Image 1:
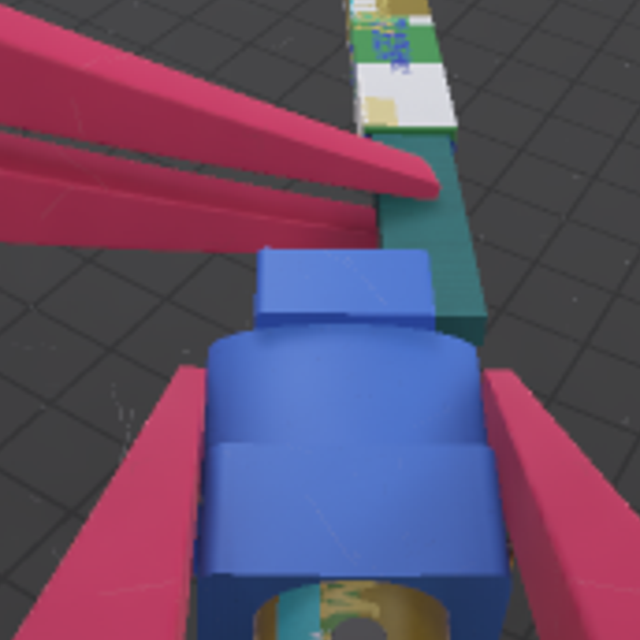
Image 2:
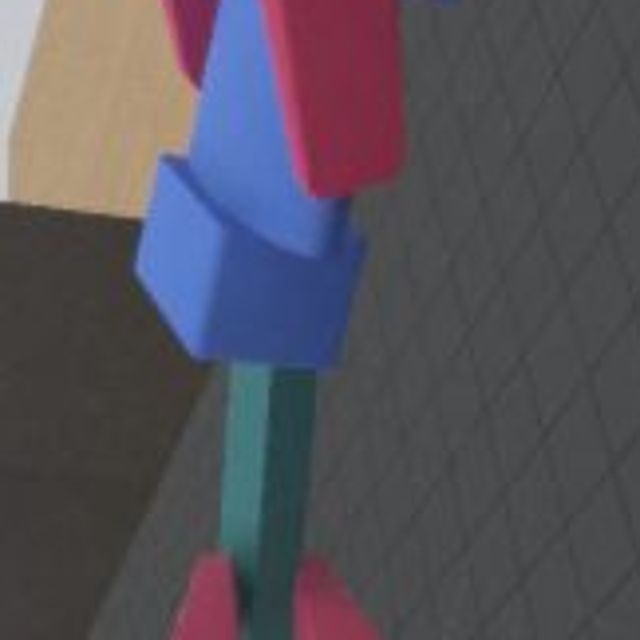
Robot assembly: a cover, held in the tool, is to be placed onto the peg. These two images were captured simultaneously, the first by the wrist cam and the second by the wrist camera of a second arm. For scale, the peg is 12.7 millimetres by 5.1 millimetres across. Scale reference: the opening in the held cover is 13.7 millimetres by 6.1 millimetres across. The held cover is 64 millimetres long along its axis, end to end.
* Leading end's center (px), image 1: x=340, y=288
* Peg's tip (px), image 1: x=437, y=331
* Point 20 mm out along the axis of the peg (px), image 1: x=451, y=421
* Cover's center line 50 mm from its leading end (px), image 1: x=350, y=605
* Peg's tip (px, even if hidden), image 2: x=278, y=298
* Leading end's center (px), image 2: x=230, y=318
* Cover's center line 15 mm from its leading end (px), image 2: x=266, y=165
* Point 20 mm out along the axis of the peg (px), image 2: x=290, y=111
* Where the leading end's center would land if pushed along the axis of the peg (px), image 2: x=228, y=359
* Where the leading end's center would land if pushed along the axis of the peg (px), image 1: x=339, y=271

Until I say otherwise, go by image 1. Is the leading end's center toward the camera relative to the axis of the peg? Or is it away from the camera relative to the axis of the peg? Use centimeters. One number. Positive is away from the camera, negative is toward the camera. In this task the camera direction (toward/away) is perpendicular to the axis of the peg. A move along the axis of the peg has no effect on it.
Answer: -1.1

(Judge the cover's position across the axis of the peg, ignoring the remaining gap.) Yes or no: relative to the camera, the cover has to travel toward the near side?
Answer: No

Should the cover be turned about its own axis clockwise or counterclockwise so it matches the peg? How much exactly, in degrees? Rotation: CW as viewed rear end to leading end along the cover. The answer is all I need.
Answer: 0.0 degrees

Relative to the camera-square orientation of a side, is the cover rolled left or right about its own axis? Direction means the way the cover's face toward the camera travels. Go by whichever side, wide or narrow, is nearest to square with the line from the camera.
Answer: Right

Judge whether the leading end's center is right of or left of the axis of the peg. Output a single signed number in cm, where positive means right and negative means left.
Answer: -1.2

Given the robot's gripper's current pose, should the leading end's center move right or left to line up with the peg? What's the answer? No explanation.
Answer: Right

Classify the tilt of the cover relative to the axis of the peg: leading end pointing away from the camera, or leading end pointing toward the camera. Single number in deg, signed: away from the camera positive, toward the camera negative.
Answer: -9.7

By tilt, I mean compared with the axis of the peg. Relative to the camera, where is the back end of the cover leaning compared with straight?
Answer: Away from the camera

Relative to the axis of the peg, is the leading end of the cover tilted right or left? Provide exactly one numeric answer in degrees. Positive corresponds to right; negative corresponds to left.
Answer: 1.1

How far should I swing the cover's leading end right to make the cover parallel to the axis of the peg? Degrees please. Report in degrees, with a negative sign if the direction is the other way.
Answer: -1.1
